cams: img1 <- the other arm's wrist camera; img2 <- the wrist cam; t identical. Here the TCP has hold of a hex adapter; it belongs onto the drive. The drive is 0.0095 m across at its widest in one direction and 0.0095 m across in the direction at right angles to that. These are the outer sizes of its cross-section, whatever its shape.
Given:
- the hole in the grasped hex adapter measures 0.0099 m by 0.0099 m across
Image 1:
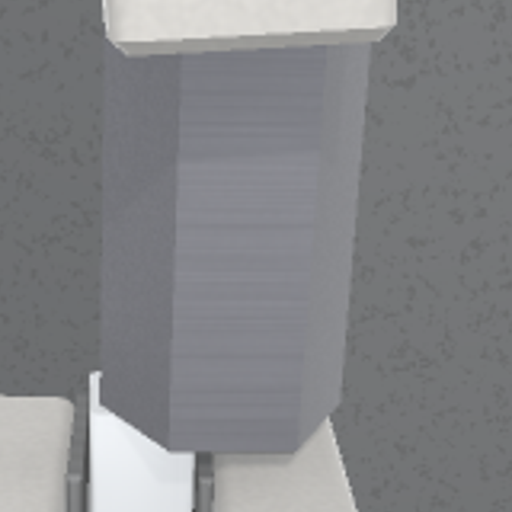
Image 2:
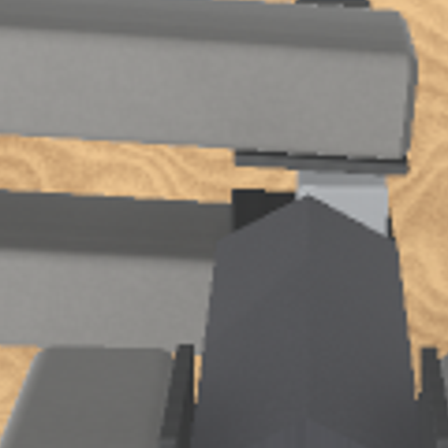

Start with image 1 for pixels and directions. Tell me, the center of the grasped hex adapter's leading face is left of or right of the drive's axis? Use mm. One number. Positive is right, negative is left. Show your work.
Leading end at (220, 406), drive at (142, 392)
Gap along the axis ≈ 0.2 mm
Pushed straight on, it lands at (220, 408)
Its miss has a component of 78.7 px right
Scale that way ≈ 10.95 px/mm
Offset = 78.7 / 10.95 = 7.2 mm
=> 7.2
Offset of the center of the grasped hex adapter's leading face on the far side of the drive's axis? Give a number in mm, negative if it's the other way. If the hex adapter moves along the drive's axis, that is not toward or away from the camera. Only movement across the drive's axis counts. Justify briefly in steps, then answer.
Image 1: leading end at (220, 406), drive at (142, 392)
Image 2: leading end at (307, 287), drive at (341, 228)
Let g be the gap along the axis, d the offset away from image 1's camera, and s the offset to the right in image 1
s ≈ 7.2 mm
In image 1 it looks -1.1 mm out along the axis: 0.91 g + 0.41 d - 0.01 s = -1.1
In image 2 it looks -4.0 mm across the axis (right is positive): 0.99 d - 0.16 s = -4.0
Solving: g = 0.2 mm, d = -2.9 mm
=> -2.9
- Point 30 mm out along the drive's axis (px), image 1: (150, 66)
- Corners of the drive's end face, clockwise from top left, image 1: (89, 371), (188, 371), (198, 413), (92, 414)
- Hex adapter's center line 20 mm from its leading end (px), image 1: (231, 192)
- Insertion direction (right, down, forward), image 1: [-0.03, 0.92, 0.38]
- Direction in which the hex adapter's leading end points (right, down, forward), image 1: [-0.03, 0.92, 0.38]
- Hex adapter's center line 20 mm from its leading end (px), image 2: (306, 375)
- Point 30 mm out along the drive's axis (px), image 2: (347, 360)
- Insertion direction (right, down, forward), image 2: [-0.04, -0.41, 0.91]
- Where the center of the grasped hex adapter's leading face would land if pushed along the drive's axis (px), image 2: (307, 286)
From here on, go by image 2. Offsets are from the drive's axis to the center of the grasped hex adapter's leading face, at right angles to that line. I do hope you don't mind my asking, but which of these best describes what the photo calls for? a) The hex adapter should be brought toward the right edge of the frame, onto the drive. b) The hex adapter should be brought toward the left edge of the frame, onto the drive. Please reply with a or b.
a
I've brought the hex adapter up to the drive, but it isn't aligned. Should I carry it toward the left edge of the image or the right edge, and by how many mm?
The right edge, 3.8 mm
